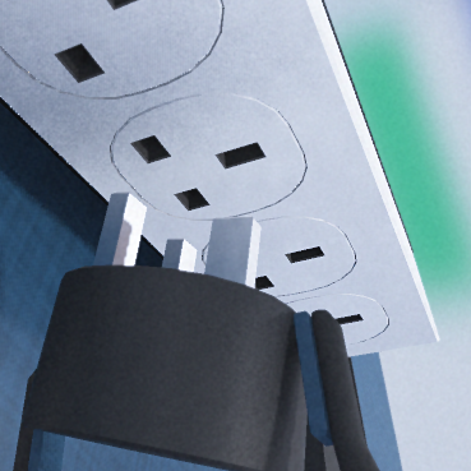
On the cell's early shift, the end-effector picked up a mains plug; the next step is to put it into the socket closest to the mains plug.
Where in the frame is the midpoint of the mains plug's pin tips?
[200, 221]
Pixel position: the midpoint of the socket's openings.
[210, 165]
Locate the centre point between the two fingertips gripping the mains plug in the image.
[172, 345]
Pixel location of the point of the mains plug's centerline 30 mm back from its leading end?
[172, 390]
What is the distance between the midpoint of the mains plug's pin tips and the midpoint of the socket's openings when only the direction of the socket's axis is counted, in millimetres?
21 mm
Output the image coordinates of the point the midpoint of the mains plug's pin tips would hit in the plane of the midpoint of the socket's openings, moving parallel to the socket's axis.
[196, 135]
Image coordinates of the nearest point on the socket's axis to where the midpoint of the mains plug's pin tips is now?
[215, 248]
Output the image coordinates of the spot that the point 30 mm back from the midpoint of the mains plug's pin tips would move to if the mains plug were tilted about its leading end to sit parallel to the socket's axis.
[209, 386]
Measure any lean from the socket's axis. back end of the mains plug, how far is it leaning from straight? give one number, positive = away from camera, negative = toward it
+10.2°
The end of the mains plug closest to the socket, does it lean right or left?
It leans right.
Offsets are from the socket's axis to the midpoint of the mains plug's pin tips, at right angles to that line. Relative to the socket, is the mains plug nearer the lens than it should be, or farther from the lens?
Nearer
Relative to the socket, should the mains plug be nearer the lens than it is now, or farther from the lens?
Farther
